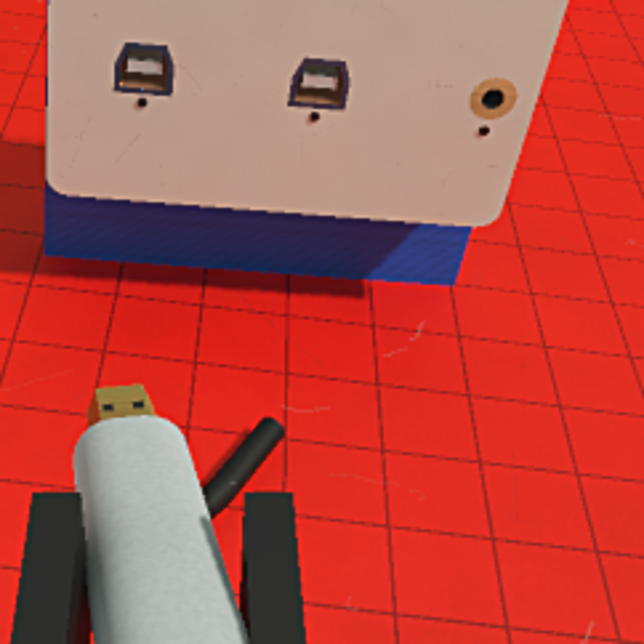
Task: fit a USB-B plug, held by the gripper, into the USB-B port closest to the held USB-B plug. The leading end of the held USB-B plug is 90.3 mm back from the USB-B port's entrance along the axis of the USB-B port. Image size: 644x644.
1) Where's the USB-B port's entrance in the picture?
x=144, y=69
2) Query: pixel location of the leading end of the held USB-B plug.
x=120, y=412
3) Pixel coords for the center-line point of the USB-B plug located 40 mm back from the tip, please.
x=163, y=612
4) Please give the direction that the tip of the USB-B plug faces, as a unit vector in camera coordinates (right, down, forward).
[-0.16, -0.36, 0.92]
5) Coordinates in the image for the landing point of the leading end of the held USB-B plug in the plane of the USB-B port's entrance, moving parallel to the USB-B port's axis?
x=145, y=65
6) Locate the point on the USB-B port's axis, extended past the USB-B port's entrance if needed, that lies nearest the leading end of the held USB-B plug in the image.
x=119, y=417
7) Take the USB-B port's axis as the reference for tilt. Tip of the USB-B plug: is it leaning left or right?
Left.
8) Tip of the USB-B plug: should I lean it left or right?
Right.
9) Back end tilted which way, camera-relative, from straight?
Toward the camera.
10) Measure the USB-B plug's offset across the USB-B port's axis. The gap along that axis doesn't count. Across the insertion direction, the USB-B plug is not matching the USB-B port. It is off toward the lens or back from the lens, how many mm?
Toward the lens, 0.9 mm.
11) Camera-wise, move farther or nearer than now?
Farther
